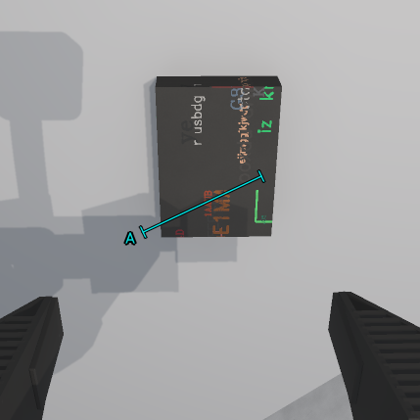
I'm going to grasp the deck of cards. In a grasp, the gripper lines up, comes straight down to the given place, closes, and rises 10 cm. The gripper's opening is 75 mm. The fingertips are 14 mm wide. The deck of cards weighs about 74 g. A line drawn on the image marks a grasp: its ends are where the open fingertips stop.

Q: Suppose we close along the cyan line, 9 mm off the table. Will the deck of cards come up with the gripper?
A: No.
